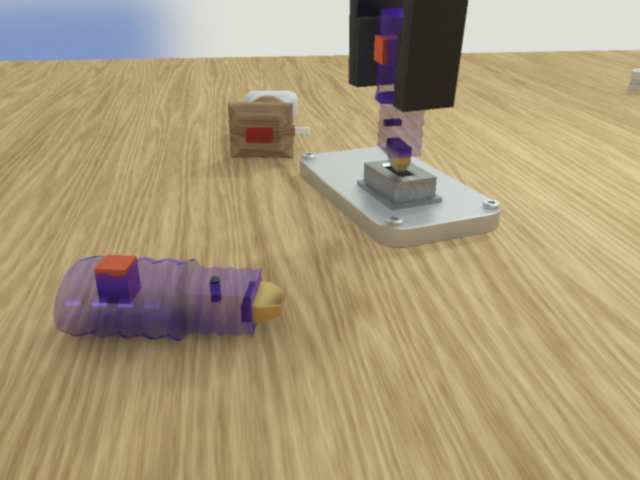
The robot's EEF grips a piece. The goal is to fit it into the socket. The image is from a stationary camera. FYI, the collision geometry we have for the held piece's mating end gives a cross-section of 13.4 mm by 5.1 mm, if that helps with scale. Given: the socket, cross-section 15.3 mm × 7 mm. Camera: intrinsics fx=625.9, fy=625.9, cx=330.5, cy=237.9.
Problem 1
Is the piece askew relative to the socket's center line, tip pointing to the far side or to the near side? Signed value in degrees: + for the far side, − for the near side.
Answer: 2.0

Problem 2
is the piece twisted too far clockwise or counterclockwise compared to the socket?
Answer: clockwise

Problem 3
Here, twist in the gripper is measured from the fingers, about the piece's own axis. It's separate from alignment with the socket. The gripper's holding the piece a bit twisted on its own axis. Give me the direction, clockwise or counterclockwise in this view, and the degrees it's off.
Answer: Clockwise, 7.8°

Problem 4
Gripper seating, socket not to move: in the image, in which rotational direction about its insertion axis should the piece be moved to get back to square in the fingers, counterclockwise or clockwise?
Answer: Counterclockwise

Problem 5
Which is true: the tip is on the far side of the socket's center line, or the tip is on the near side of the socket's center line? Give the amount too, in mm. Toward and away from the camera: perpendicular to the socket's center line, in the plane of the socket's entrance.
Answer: Near side, 4 mm

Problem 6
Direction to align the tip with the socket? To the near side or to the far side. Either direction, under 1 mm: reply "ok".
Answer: Far side

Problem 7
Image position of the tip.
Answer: [397, 168]

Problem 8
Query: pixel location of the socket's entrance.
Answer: [399, 169]

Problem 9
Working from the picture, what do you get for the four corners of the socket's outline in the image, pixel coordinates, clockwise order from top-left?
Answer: [382, 164], [397, 162], [417, 174], [401, 176]

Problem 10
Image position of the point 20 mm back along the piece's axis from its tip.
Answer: [401, 116]

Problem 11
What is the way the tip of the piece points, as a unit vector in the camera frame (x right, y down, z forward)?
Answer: [-0.02, 0.89, 0.45]

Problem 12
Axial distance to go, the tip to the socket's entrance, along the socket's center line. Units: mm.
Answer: 2 mm

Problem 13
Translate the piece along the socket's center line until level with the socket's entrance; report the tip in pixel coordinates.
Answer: [397, 172]

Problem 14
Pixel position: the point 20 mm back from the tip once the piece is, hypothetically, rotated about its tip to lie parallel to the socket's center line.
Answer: [400, 116]

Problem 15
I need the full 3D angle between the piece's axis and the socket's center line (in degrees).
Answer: 2.2°
